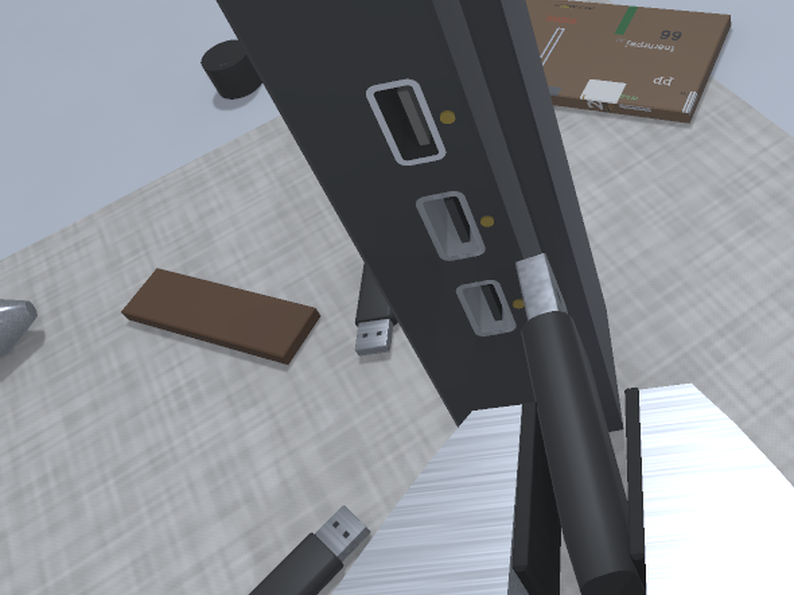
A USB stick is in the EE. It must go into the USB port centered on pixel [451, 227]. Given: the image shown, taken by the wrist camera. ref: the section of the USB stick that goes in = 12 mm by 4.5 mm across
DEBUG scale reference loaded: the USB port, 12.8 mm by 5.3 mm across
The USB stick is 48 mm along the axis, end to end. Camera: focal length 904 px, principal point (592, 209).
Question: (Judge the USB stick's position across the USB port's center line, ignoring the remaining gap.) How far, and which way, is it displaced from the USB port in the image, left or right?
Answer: 12.7 mm right
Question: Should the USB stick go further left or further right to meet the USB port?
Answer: left
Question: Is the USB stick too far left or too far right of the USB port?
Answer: right
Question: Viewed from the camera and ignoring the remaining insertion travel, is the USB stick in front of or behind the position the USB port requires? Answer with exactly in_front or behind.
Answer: behind
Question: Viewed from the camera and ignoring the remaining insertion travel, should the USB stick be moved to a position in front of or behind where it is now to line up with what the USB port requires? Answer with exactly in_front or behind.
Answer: in_front
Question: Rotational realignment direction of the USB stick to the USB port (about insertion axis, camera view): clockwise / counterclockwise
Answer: clockwise
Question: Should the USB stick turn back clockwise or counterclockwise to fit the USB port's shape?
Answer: clockwise
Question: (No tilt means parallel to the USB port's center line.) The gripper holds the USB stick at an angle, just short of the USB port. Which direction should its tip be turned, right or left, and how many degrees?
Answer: Right, 6 degrees
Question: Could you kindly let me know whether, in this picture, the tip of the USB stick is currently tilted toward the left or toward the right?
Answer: The tip is tilted toward the left.
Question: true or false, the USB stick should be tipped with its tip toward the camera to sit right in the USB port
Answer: true
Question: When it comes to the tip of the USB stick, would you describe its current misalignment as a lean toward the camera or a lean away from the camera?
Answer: Away
